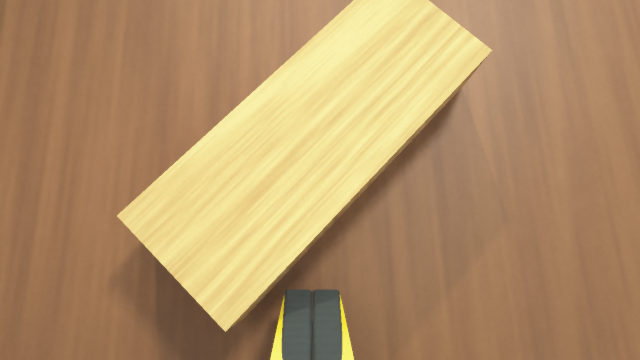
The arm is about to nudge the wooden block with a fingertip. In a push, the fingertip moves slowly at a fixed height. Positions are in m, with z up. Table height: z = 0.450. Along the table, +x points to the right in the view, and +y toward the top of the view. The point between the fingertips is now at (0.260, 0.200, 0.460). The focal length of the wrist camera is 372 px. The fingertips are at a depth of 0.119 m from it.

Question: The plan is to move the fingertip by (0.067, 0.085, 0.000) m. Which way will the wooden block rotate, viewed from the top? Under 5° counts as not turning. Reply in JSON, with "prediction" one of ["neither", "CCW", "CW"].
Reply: {"prediction": "neither"}
